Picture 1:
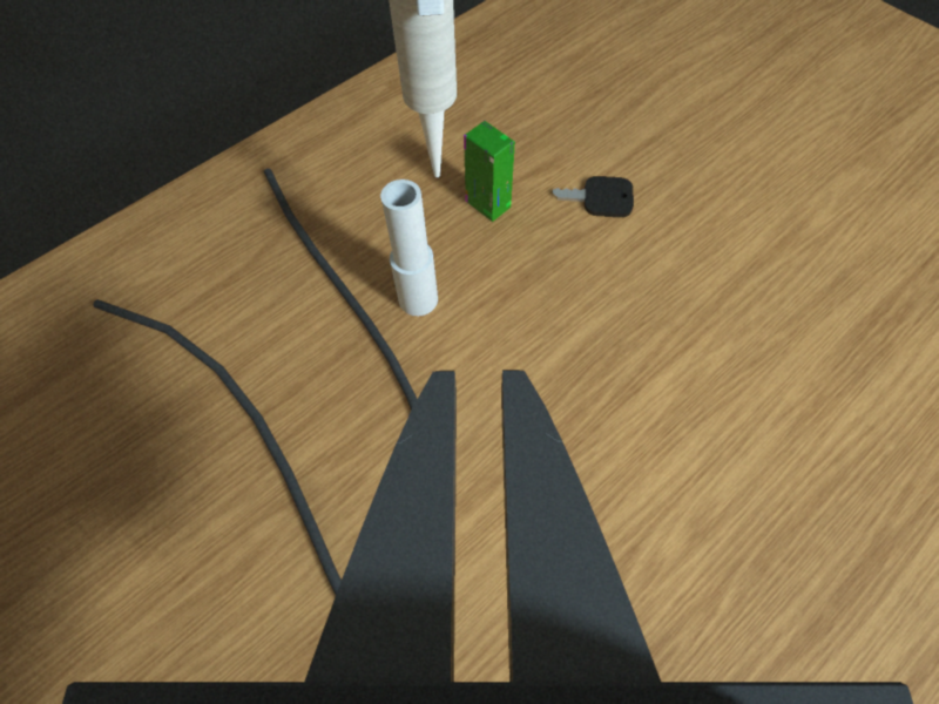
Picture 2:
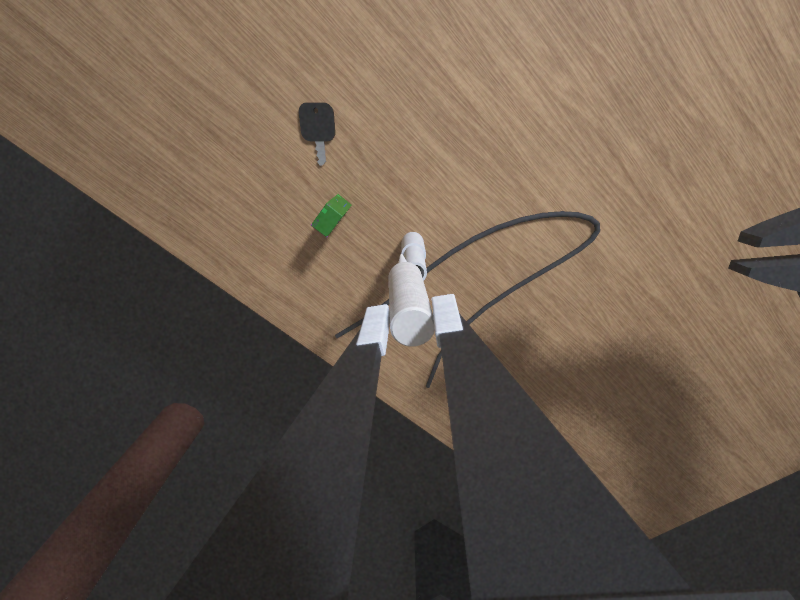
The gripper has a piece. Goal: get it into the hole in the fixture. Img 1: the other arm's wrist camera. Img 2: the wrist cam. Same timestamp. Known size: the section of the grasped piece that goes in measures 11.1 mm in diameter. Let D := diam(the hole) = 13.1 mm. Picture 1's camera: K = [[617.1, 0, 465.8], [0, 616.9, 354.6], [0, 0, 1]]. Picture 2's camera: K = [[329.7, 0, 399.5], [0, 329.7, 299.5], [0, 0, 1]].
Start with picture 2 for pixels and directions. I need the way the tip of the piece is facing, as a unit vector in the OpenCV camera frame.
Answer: [-0.04, -0.42, 0.90]

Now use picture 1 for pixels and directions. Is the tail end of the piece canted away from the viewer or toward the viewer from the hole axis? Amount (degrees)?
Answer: 3.1 degrees toward

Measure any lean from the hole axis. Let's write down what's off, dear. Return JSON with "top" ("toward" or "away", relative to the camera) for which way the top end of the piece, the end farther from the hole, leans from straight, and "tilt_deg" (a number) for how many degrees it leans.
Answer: {"top": "toward", "tilt_deg": 3.1}

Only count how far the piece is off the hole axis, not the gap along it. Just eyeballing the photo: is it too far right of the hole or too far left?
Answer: It's too far right.

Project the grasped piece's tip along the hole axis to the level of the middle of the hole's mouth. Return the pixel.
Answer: [437, 178]

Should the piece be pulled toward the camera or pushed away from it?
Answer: pulled

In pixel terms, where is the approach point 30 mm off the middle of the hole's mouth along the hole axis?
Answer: [391, 139]

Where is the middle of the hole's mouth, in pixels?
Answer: [400, 194]

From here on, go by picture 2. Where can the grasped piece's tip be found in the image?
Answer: [401, 255]

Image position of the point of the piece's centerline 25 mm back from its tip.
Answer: [403, 267]

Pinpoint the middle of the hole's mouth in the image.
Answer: [415, 273]

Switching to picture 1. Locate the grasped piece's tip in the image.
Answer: [437, 175]

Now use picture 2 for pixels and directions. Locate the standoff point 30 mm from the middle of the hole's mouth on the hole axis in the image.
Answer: [416, 289]

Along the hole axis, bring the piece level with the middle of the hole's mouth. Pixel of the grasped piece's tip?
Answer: [401, 254]

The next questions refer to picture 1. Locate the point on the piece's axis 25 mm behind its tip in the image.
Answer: [433, 131]
